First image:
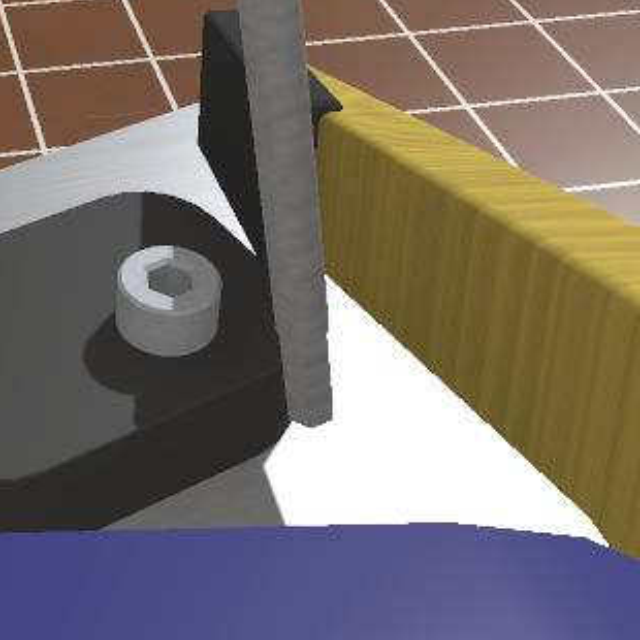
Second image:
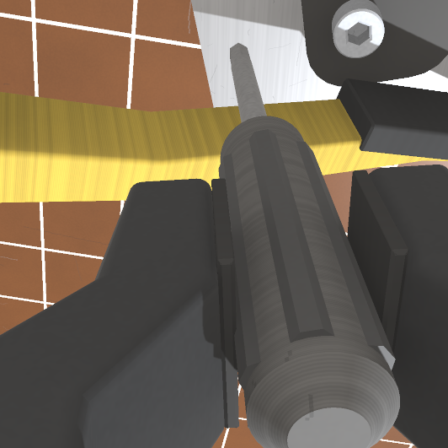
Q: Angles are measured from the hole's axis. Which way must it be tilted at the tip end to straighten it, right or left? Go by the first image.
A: left

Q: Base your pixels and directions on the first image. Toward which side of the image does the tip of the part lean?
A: Right

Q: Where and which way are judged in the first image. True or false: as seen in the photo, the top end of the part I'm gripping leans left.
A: True

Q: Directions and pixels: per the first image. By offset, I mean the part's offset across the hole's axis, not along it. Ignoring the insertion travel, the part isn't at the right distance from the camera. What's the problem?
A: It's too close to the camera.

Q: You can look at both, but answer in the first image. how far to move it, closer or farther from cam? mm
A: farther, 21.4 mm

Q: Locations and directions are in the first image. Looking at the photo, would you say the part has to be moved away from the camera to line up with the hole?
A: Yes

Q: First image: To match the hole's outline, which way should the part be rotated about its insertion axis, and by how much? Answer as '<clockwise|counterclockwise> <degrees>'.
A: counterclockwise 9

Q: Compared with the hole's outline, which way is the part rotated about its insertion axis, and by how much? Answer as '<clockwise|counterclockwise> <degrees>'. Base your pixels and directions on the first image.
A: clockwise 9

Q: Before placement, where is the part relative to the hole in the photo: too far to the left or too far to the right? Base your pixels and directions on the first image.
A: It's too far to the right.

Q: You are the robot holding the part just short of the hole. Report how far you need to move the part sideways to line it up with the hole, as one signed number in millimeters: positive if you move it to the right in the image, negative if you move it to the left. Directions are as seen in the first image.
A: -14.5 mm
